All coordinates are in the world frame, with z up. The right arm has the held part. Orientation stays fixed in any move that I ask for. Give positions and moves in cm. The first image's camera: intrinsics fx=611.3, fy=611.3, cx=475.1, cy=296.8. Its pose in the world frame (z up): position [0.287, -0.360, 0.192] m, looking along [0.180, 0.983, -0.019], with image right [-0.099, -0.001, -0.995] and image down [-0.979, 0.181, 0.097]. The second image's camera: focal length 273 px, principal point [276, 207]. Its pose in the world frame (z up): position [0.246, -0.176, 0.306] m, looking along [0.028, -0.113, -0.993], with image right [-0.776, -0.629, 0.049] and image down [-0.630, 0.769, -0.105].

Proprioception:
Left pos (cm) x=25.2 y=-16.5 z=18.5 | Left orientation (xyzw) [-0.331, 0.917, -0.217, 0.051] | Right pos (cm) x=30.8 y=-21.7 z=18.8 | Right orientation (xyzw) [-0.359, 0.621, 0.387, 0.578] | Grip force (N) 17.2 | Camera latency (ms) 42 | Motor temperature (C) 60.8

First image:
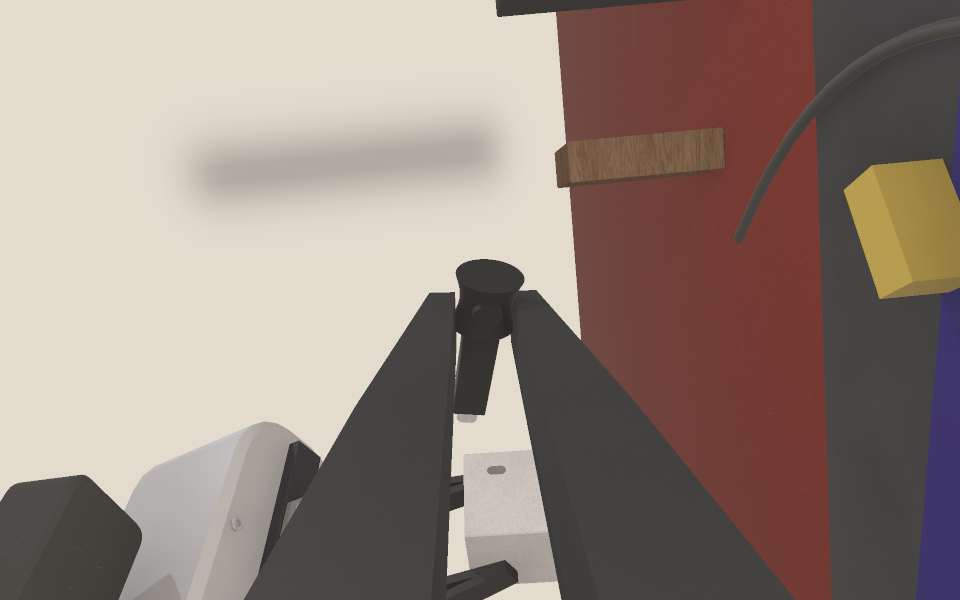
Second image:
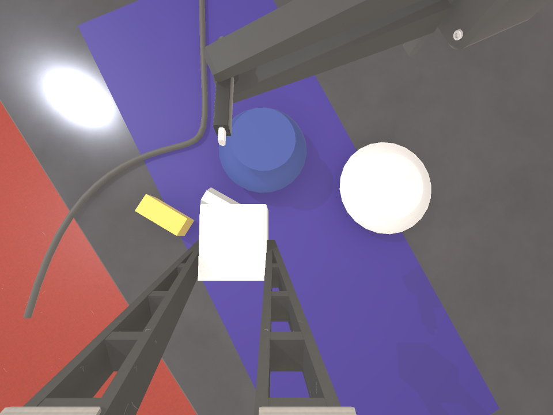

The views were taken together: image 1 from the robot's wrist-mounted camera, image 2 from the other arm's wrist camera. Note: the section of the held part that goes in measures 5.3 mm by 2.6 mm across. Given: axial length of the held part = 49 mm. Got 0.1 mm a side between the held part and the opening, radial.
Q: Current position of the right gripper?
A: x=30.8 y=-21.7 z=18.8
